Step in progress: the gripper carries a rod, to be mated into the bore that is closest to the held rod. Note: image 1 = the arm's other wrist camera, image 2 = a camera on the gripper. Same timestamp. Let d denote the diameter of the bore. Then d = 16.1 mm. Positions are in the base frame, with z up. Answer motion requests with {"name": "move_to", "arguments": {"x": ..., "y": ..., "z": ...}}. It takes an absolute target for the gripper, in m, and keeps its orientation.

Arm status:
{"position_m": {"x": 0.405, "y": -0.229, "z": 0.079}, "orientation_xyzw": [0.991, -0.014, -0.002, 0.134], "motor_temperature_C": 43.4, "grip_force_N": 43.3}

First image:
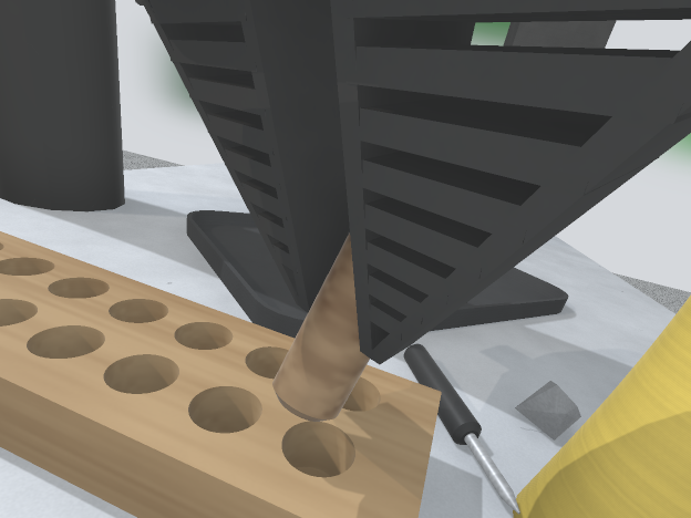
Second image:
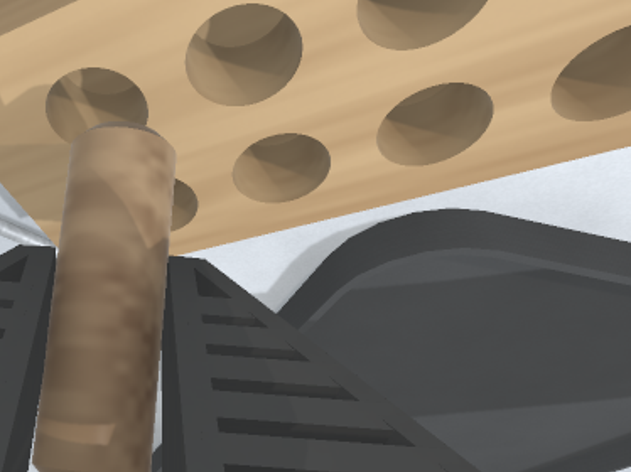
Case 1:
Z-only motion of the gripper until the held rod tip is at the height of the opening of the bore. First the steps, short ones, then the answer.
Now at {"x": 0.405, "y": -0.229, "z": 0.079}
Move by {"x": 0.000, "y": 0.000, "z": -0.009}
x: 0.405 + 0.000 = 0.405
y: -0.229 + 0.000 = -0.229
z: 0.079 - 0.009 = 0.070
Answer: {"name": "move_to", "arguments": {"x": 0.405, "y": -0.229, "z": 0.070}}
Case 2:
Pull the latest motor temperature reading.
43.4 C
